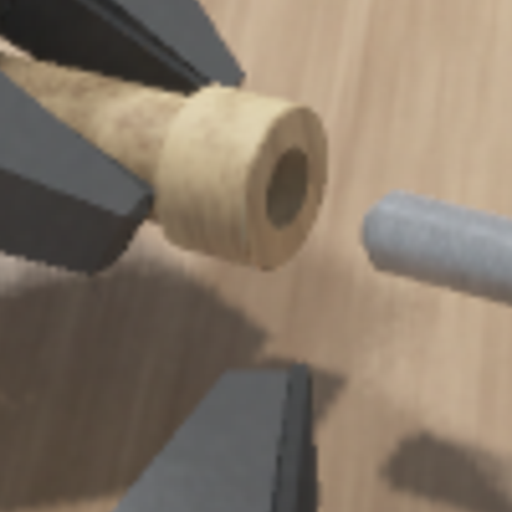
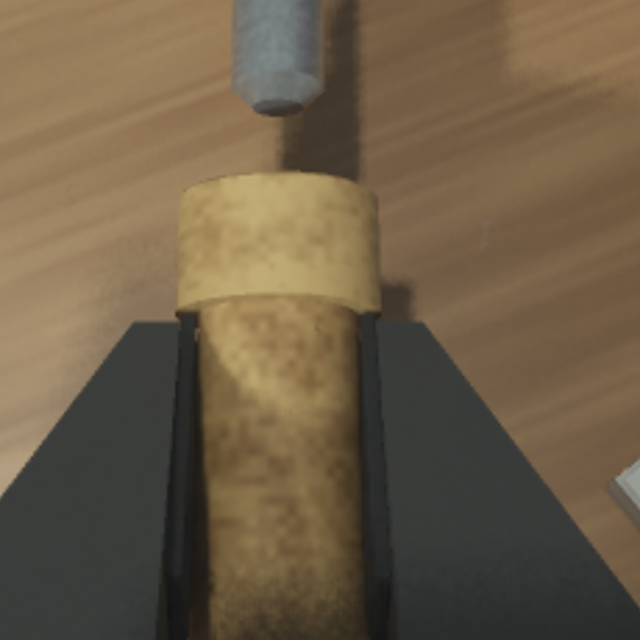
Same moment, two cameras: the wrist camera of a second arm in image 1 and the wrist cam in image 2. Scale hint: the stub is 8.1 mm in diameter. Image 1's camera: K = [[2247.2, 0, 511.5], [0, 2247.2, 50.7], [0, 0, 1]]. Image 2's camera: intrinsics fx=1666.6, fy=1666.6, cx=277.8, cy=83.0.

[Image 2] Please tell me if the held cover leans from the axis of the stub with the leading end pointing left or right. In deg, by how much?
0°
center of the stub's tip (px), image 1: [371, 225]
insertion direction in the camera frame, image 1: [0.91, 0.20, -0.37]
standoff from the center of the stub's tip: 8.9 mm
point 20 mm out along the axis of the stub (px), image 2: [277, 337]
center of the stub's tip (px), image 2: [277, 108]
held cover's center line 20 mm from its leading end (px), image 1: [116, 146]
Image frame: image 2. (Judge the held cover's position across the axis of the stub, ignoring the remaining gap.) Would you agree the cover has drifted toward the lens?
Yes
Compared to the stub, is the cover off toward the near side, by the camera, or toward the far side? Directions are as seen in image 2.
Toward the near side, 2.3 mm.
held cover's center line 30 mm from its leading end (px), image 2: [278, 575]
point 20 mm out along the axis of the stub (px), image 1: [194, 180]
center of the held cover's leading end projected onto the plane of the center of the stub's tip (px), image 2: [278, 98]
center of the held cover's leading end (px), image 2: [278, 199]
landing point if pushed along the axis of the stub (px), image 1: [368, 208]
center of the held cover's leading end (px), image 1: [287, 188]
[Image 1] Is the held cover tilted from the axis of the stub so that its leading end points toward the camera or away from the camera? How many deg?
toward, 1°
